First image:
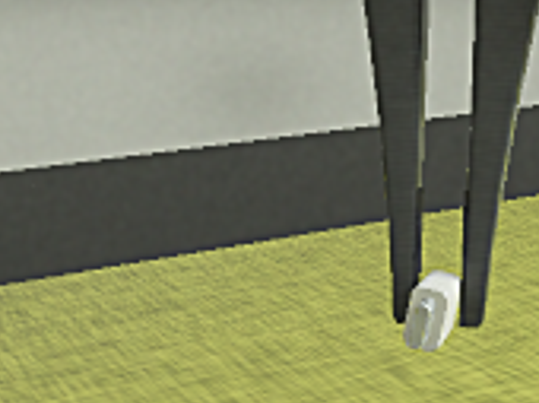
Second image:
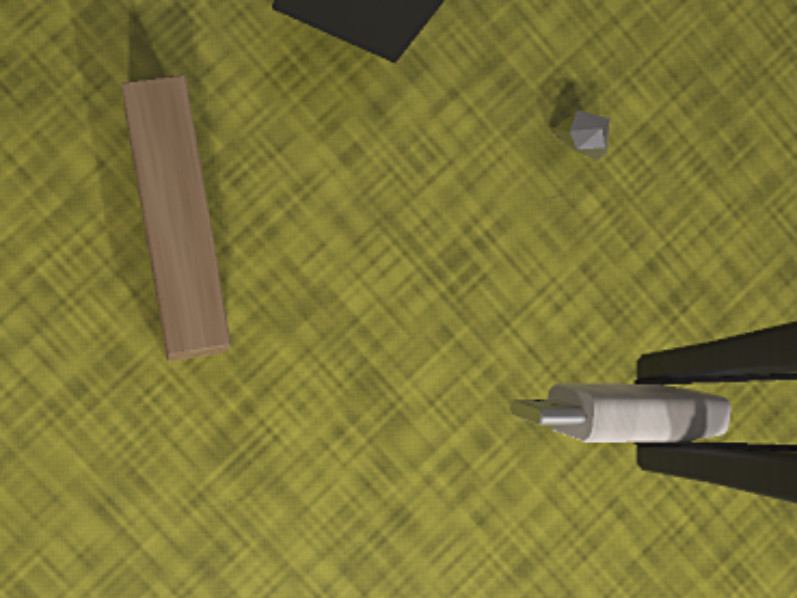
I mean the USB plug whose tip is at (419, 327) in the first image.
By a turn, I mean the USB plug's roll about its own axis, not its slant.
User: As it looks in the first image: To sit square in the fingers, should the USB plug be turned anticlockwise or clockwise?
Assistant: Anticlockwise
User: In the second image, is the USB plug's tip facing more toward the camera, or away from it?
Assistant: Toward
